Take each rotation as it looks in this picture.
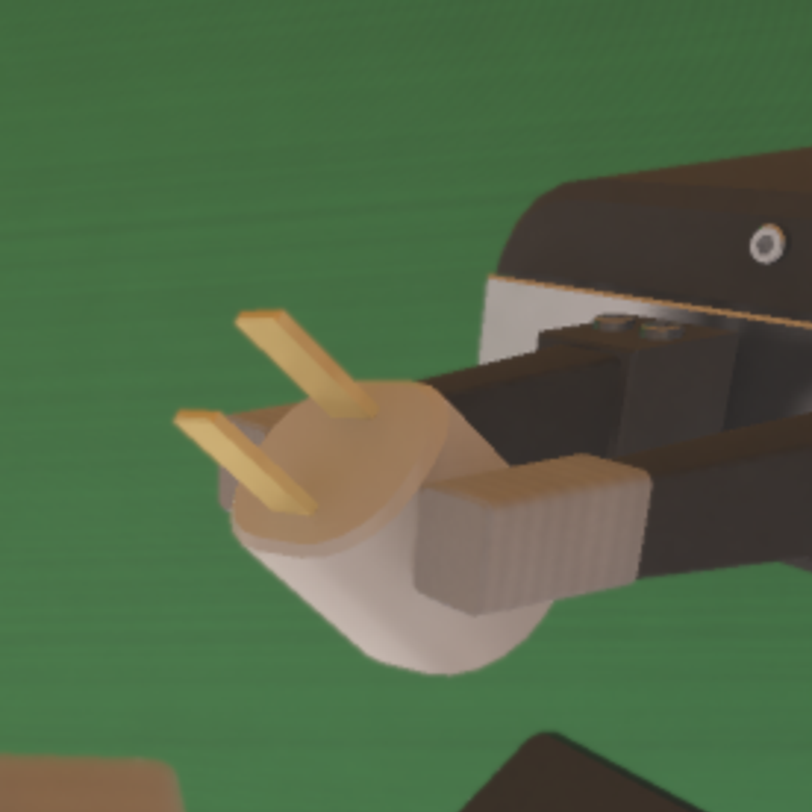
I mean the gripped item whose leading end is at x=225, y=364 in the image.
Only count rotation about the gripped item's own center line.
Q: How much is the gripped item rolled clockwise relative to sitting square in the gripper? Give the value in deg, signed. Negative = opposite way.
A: -10.2
